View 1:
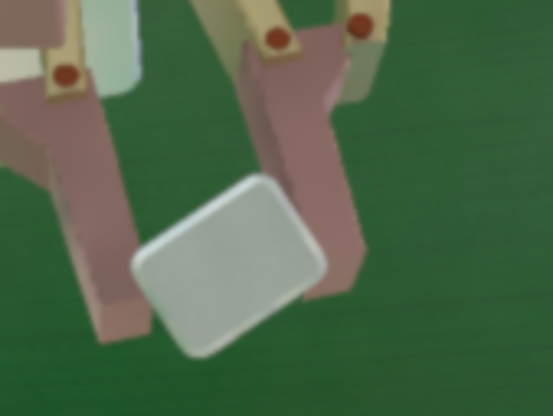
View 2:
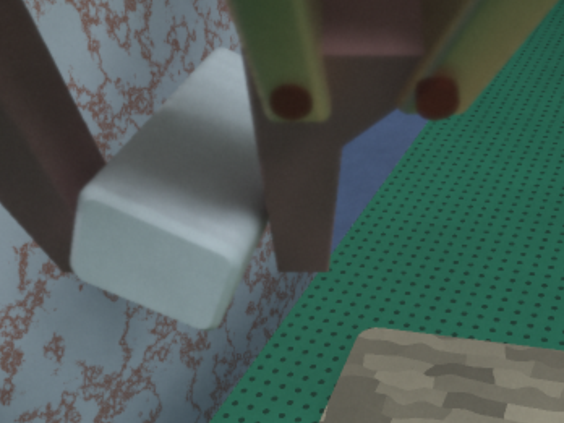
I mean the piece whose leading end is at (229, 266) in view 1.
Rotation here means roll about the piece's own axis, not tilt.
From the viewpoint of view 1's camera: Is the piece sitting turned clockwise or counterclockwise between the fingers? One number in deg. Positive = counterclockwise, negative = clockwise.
22

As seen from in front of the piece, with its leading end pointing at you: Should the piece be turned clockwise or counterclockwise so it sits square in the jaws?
clockwise

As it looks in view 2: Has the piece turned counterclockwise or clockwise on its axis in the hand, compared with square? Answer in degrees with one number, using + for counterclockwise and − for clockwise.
-22

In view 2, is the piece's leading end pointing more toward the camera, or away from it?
away
